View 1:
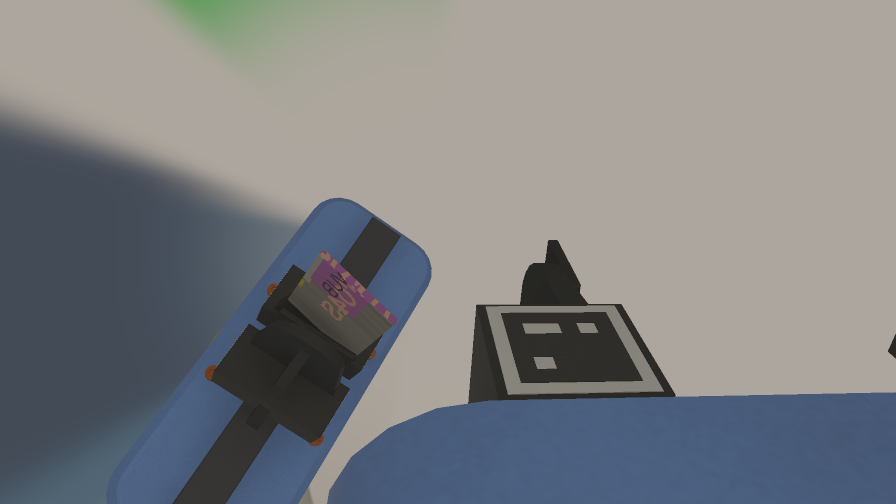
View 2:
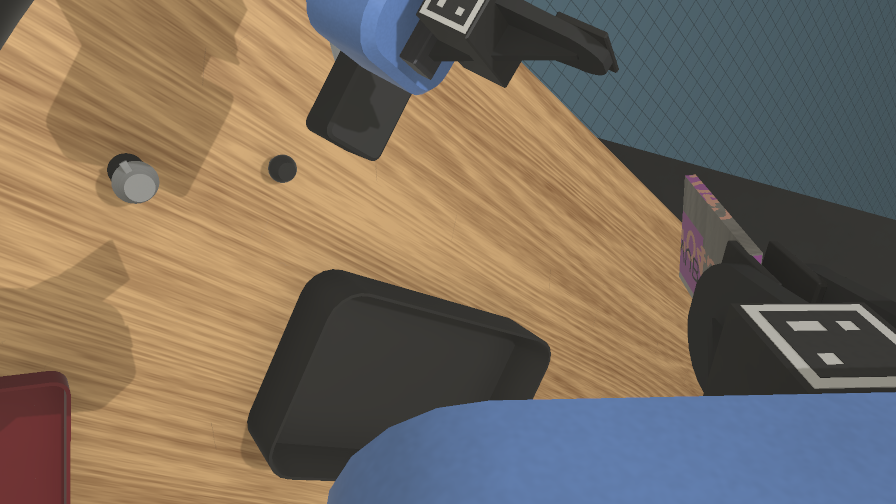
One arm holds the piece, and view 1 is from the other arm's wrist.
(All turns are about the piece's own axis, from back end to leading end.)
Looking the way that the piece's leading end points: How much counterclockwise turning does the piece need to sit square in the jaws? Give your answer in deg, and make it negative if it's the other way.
-10
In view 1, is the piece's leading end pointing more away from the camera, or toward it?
Toward
